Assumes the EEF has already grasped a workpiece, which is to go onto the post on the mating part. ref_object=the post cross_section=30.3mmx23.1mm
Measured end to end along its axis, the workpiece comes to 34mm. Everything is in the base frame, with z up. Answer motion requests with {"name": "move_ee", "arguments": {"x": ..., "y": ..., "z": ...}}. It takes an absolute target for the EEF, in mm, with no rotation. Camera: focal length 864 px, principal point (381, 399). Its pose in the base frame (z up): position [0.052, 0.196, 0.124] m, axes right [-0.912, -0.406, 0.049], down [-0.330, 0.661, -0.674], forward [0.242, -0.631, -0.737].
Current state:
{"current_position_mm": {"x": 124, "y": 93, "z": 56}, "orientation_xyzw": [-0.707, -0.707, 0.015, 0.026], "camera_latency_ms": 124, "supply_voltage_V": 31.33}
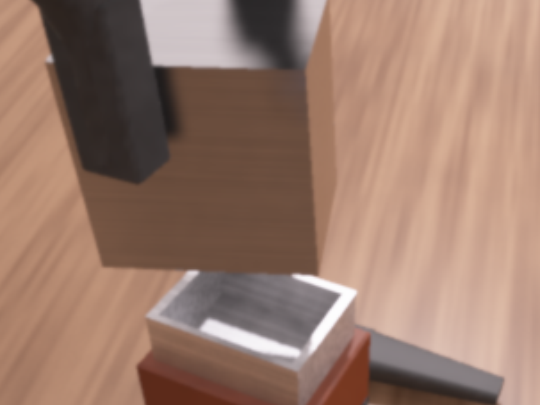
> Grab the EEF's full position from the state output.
{"x": 124, "y": 93, "z": 56}

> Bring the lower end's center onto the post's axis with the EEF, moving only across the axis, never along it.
{"name": "move_ee", "arguments": {"x": 118, "y": 95, "z": 56}}
